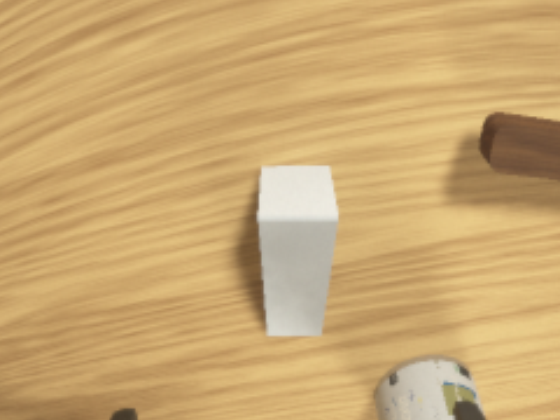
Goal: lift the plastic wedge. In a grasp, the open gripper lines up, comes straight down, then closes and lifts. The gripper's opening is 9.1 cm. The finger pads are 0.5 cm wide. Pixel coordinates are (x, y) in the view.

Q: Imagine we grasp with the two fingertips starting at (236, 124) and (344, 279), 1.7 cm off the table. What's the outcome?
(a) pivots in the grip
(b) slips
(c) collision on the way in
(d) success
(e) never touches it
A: b
